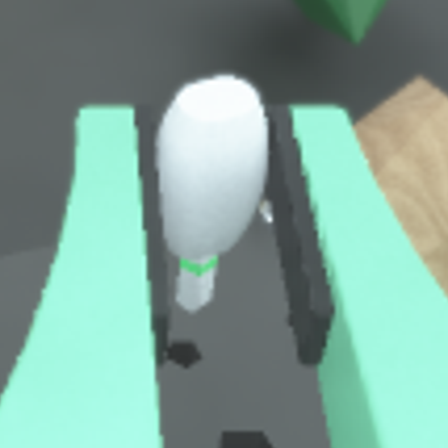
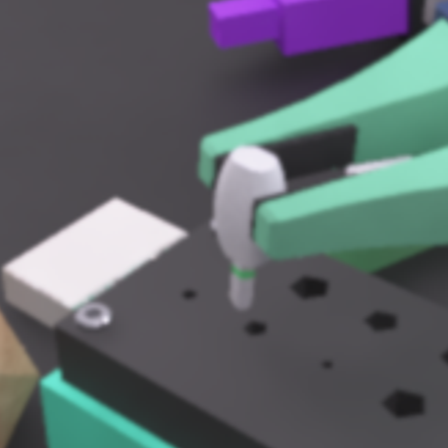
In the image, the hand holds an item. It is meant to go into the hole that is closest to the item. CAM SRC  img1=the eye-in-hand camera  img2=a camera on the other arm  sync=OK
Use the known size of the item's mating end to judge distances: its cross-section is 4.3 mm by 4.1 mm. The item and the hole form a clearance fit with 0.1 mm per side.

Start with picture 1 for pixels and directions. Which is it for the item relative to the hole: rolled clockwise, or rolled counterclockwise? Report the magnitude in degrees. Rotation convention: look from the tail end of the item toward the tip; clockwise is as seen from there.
Can't tell exactly from this view: probably between 20° clockwise and 9° counterclockwise. A closer look or another angle would help.
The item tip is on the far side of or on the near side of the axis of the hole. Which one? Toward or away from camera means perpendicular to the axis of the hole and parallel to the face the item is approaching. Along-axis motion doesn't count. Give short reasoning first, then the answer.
Picture 1: tip at x=191, y=305, hole at x=183, y=353
Picture 2: tip at x=241, y=306, hole at x=255, y=328
Let g be the gap along the axis, d the offset away from picture 1's camera, and s the offset to the right in picture 1
s ≈ -0.2 mm
In picture 1 it looks 5.9 mm out along the axis: 0.68 g + 0.73 d = 5.9
In picture 2 it looks 4.1 mm out along the axis: 0.78 g - 0.14 d + 0.6 s = 4.1
Solving: g = 5.9 mm, d = 2.6 mm
Final answer: Far side
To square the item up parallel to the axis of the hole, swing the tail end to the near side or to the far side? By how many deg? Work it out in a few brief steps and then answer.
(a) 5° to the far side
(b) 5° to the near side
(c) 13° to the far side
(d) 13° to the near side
If it were straight, the item would be seen about 45° from end-on
It's seen about 40° from end-on
Its tail end leans 45 - 40 = 5° to the near side, so its tip points to the far side
Final answer: a
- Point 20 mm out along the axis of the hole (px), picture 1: x=207, y=234
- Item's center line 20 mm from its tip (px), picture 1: x=206, y=188
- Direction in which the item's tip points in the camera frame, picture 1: [0.00, 0.72, 0.69]
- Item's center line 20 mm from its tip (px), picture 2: x=249, y=218
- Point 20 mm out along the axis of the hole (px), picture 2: x=252, y=241
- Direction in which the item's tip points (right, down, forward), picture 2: [0.01, 0.82, 0.58]
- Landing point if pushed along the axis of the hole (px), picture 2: x=242, y=331
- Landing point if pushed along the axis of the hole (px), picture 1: x=184, y=337
